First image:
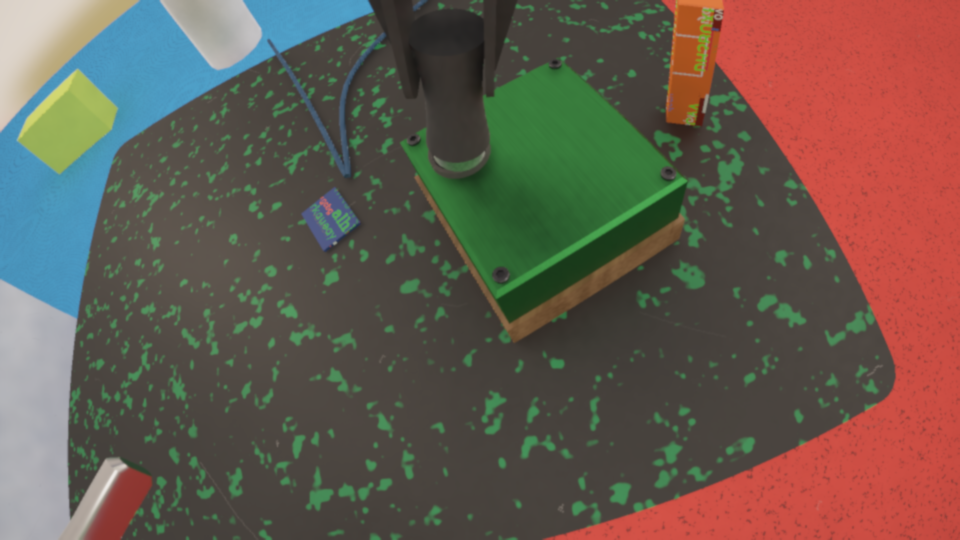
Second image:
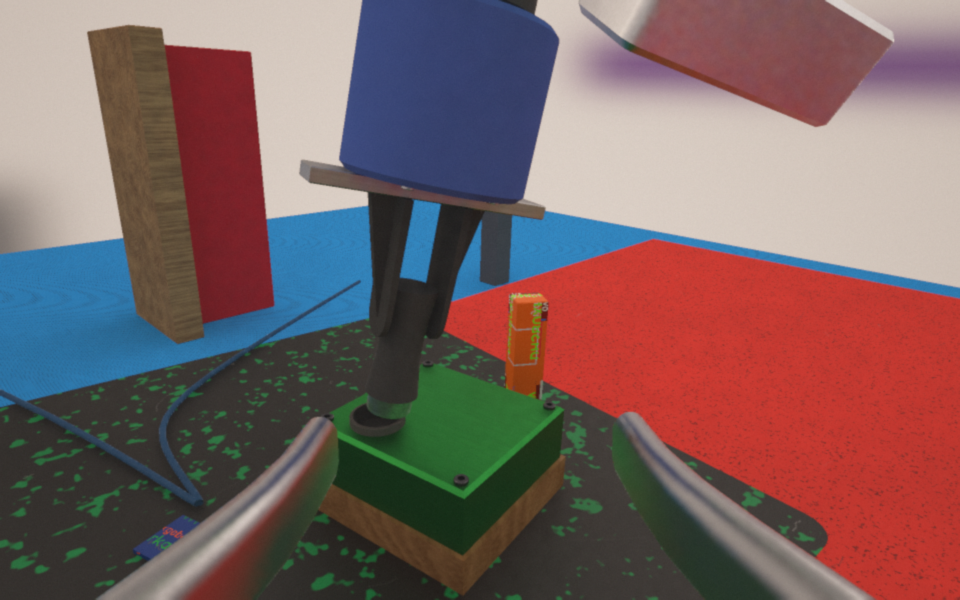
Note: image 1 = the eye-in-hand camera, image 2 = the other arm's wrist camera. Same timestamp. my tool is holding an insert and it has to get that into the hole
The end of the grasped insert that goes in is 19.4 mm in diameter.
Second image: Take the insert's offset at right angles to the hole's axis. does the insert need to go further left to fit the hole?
yes
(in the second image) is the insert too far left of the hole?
no
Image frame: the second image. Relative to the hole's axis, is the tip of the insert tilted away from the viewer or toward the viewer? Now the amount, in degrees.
Toward, 2°
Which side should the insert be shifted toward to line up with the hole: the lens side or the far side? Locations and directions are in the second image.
the far side
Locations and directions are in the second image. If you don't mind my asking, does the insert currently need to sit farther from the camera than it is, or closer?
farther
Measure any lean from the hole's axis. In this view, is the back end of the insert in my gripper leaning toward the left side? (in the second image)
No
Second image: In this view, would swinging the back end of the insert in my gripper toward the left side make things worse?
No
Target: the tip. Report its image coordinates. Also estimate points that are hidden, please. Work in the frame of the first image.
(459, 151)
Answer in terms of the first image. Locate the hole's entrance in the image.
(457, 147)
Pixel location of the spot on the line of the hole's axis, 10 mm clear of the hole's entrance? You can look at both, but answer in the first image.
(450, 131)
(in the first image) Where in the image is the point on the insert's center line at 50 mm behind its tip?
(449, 48)
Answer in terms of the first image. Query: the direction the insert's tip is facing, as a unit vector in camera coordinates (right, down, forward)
[0.03, 0.41, 0.91]
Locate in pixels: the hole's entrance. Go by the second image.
(377, 414)
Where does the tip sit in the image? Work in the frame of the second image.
(388, 408)
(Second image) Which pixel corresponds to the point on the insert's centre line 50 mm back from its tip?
(408, 300)
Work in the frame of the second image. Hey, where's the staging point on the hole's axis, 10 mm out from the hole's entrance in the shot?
(377, 394)
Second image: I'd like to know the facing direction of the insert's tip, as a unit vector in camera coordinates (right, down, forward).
[-0.21, 0.94, 0.25]
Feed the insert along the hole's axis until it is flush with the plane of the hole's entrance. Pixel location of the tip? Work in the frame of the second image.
(388, 421)
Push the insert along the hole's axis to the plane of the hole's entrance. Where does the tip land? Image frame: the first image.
(463, 161)
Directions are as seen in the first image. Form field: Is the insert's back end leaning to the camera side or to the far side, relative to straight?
The back end leans 4° to the camera side.
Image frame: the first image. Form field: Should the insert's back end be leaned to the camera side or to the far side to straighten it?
The back end should be leaned 4° to the far side.
